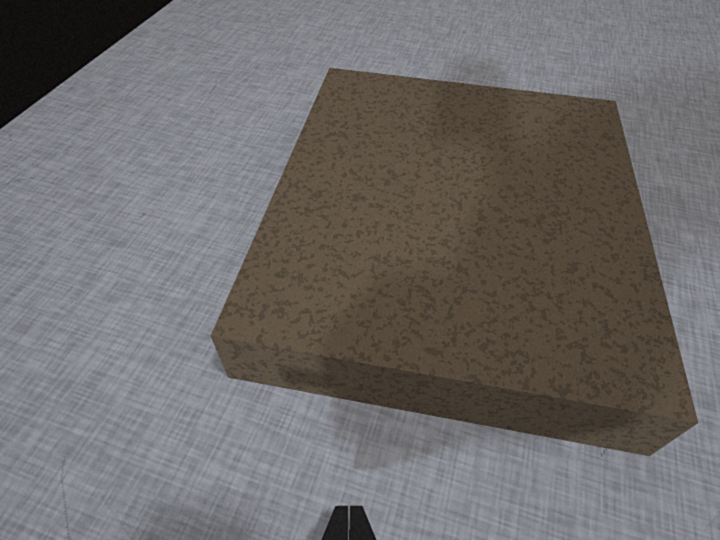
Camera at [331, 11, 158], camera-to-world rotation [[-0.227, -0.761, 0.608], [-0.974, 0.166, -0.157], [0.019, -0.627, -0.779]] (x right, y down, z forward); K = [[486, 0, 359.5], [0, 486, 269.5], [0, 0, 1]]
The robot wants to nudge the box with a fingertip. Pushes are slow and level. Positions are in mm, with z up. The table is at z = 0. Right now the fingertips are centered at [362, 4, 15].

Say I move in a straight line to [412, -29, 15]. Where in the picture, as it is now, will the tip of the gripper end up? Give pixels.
[411, 333]

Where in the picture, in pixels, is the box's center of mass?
[452, 217]

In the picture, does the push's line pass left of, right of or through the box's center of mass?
Through it

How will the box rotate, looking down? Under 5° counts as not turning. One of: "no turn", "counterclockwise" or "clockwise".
no turn
